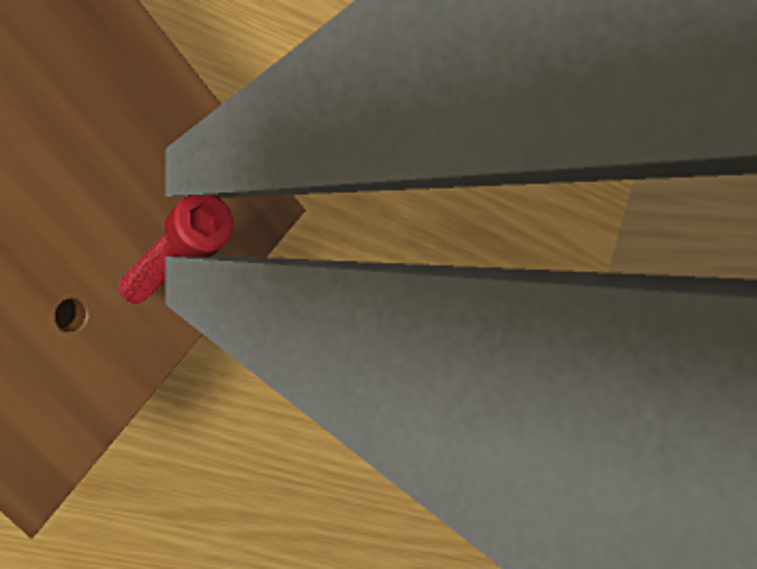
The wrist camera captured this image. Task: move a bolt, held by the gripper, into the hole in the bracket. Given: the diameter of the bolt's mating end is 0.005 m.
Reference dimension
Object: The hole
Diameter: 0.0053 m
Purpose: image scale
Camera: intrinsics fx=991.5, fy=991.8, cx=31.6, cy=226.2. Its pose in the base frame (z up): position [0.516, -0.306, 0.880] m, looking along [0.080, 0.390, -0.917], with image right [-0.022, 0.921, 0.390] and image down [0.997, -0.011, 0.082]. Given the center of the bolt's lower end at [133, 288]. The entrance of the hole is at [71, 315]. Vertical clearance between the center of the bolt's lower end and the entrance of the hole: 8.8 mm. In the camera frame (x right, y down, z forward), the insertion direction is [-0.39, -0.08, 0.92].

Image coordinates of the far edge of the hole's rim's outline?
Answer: [85, 320]
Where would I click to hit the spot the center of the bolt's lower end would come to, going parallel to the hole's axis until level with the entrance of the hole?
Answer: [107, 281]
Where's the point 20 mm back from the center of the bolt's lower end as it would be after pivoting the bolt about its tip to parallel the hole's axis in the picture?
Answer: [205, 309]
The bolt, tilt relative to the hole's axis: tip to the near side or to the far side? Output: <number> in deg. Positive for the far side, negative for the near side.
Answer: 19
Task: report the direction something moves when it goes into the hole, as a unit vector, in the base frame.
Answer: [0.00, 0.00, -1.00]
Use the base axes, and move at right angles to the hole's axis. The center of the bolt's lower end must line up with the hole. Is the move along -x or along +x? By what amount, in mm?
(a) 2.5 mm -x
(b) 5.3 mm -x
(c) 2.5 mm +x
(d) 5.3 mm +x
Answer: d
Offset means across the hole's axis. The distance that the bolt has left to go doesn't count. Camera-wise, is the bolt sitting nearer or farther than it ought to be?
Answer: farther
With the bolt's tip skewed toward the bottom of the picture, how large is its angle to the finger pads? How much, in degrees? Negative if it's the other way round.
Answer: 19
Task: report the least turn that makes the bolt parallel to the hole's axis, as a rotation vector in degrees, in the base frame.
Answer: [-11, 24, 0]
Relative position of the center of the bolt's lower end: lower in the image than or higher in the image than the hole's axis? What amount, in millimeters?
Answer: Higher, 7.0 mm
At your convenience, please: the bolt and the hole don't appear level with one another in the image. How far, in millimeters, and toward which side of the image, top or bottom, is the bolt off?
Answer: Toward the top, 7.0 mm
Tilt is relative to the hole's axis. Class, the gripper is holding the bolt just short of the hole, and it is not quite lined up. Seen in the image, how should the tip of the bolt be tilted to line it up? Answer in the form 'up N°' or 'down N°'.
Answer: up 18°
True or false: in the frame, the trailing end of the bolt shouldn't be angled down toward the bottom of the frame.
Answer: False
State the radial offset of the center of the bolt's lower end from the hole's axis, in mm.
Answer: 8.1 mm
